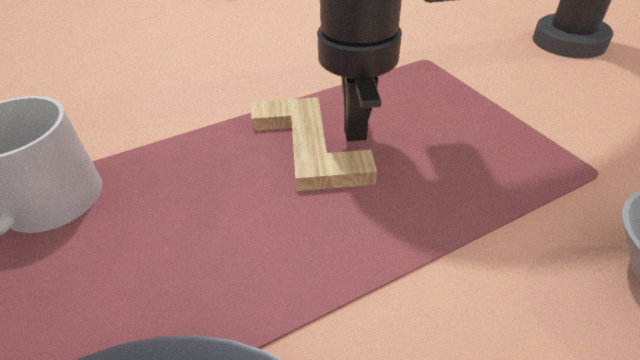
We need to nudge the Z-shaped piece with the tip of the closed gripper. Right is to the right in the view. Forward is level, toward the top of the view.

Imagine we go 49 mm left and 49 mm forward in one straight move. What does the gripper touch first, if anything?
The Z-shaped piece
